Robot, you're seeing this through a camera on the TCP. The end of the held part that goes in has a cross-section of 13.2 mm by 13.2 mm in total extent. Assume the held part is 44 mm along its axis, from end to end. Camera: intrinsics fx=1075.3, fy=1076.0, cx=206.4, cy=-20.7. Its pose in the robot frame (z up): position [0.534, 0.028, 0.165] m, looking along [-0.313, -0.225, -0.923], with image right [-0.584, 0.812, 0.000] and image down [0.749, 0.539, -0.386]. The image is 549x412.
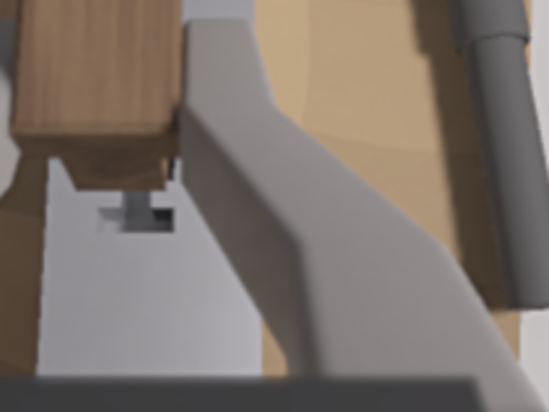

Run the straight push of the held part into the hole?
Yes. It's lined up and straight, so guide it straight in.
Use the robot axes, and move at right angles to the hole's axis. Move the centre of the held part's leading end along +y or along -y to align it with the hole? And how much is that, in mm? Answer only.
+y, 0.1 mm
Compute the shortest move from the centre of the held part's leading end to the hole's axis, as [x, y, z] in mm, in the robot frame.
[0.2, 0.1, 0.0]
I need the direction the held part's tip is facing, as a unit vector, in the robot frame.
[0.00, -0.01, -1.00]
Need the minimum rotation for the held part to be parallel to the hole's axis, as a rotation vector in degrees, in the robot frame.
[0, 0, 0]
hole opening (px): (136, 194)
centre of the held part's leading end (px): (122, 147)
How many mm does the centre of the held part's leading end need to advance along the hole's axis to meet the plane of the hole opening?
Unclear when looking along the axis: roughly 19 to 40 mm. A look from the side would help.
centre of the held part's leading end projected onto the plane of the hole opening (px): (136, 193)
